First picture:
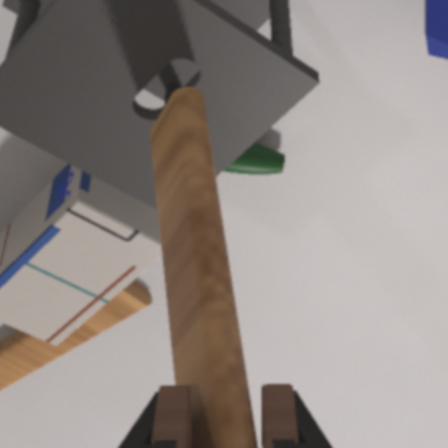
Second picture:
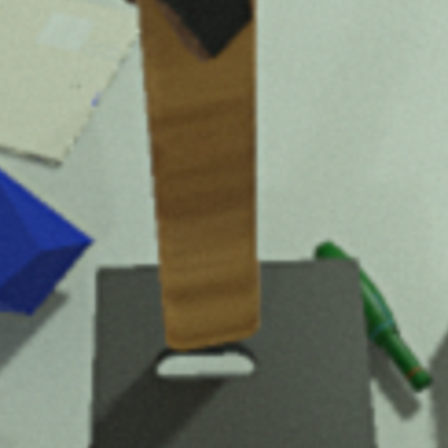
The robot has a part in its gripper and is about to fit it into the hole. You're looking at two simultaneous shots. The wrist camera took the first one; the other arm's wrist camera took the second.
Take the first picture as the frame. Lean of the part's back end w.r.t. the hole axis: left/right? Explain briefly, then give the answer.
Tip at (176, 116)
50 mm back along its center line: (200, 309)
If it were straight, that would be at (164, 295)
The difference has a component of 37.4 px right
At about 5.41 px/mm, that's 37.4 / 5.41 = 6.9 mm
Its back end leans asin(6.9 / 50) = 8° that way, so its tip points left
Answer: Right
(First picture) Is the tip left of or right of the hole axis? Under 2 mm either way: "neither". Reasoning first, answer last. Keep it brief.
Tip at (176, 116), hole at (166, 90)
Gap along the axis ≈ 4.5 mm
Pushed straight in, it lands at (177, 103)
Its miss has a component of 11.8 px right
Scale that way ≈ 4.48 px/mm
Offset = 11.8 / 4.48 = 2.6 mm
Answer: Right
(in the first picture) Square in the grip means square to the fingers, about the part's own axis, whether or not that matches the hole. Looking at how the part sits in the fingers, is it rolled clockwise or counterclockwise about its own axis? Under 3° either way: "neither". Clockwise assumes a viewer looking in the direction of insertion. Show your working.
Across its tip, its midline runs from (161, 112) to (190, 119)
Square in the fingers, that would run from (160, 117) to (192, 114)
So it's rolled about 27° clockwise
Answer: Clockwise
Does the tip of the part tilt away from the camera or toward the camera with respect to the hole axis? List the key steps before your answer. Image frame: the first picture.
If it were straight, the part would be seen about 41° from end-on
It's seen about 47° from end-on
Its back end leans 47 - 41 = 6° away from the camera, so its tip points toward the camera
Answer: Toward
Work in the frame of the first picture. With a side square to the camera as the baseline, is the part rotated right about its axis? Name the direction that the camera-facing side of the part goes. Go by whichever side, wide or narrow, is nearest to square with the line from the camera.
Yes
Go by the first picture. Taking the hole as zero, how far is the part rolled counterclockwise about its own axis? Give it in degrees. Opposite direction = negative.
13
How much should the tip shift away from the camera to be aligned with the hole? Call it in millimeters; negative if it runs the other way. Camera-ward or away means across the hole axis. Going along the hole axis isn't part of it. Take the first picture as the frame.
-3.5
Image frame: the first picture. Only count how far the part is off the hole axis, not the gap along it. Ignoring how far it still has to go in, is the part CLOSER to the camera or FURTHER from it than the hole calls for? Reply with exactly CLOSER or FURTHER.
FURTHER
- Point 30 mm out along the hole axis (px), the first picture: (158, 185)
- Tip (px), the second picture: (211, 331)
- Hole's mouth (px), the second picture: (205, 361)
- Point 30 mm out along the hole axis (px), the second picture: (199, 267)
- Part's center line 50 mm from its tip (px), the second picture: (202, 120)
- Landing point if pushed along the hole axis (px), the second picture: (212, 344)
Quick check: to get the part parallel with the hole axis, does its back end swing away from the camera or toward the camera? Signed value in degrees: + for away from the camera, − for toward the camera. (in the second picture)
-9
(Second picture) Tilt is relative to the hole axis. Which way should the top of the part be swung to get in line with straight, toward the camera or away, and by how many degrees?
Toward the camera, 9°
